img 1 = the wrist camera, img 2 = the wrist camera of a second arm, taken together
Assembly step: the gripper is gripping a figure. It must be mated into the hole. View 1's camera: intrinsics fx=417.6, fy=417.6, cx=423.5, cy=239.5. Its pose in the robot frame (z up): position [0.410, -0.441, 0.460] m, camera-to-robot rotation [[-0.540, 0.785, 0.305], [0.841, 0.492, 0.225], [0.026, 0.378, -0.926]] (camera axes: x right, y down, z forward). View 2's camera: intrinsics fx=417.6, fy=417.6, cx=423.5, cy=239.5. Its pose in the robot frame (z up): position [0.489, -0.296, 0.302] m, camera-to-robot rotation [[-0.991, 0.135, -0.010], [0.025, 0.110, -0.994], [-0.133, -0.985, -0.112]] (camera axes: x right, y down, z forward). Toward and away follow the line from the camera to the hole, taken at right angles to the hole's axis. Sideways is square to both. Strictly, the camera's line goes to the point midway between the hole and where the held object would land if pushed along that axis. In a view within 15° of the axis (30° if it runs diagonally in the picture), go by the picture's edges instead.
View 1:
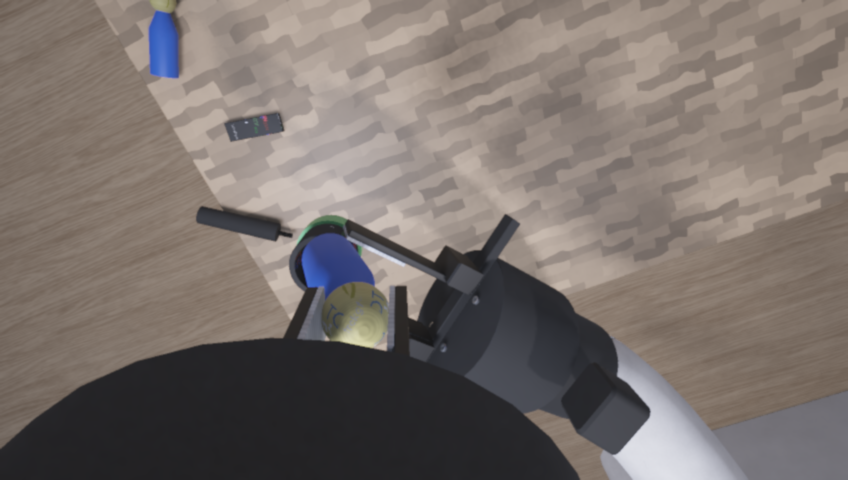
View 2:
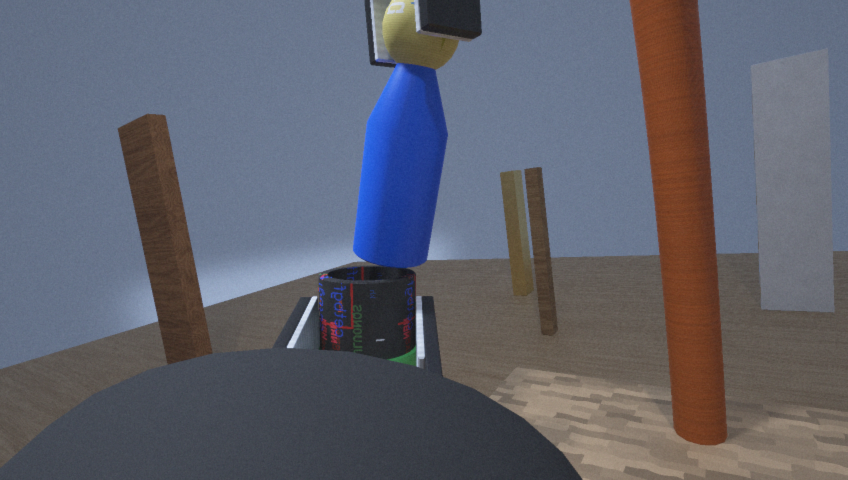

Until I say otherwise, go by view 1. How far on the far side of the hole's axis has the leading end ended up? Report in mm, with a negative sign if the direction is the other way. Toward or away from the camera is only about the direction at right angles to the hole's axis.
-7.2
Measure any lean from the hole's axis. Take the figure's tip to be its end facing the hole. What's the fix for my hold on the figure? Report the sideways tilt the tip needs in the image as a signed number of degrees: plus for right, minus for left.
13°
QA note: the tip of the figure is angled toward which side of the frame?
Left
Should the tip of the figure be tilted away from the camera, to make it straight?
No
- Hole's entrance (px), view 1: (322, 266)
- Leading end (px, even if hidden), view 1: (329, 258)
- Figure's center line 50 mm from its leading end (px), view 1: (347, 297)
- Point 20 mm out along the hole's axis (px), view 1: (315, 281)
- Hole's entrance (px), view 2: (367, 272)
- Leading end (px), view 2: (390, 254)
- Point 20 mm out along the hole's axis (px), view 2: (367, 211)
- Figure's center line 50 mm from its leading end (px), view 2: (412, 92)
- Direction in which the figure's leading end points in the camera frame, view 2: [-0.15, 0.94, 0.29]
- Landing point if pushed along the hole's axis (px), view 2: (390, 273)
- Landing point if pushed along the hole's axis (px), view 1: (331, 254)
